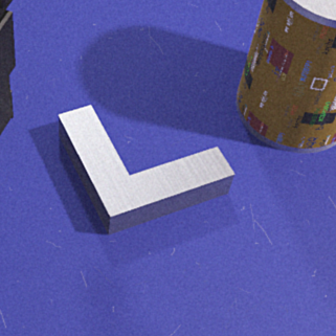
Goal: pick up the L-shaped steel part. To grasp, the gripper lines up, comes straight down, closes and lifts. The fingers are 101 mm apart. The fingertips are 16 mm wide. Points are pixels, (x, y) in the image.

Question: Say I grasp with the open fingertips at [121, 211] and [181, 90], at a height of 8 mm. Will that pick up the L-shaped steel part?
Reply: No
